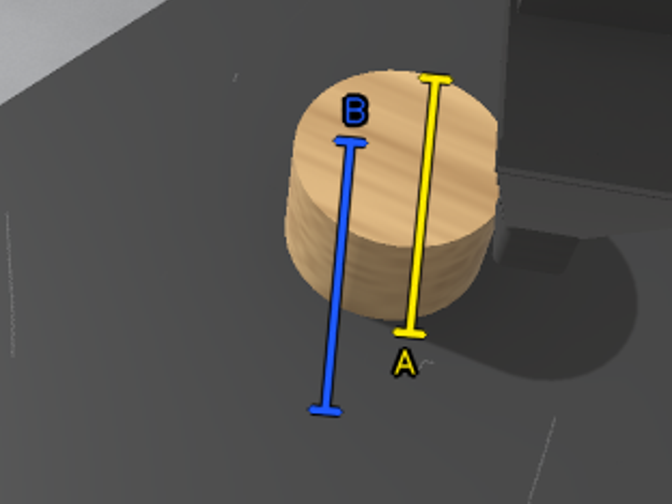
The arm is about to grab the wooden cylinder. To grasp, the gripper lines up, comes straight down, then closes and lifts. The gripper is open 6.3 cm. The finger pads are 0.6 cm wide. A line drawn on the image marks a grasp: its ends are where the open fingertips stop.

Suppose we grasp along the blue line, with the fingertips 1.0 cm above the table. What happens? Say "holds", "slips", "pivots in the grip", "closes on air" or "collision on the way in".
collision on the way in
